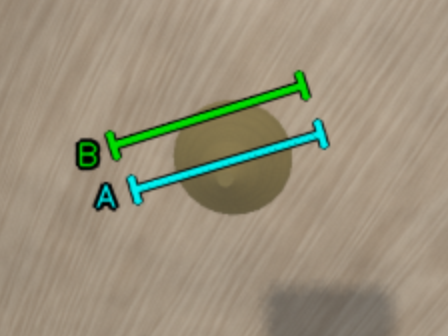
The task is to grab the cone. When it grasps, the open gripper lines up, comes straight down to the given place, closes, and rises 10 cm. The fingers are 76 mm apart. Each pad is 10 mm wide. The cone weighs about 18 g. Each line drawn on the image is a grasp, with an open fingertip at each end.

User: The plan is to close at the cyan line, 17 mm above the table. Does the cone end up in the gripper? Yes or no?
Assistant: No
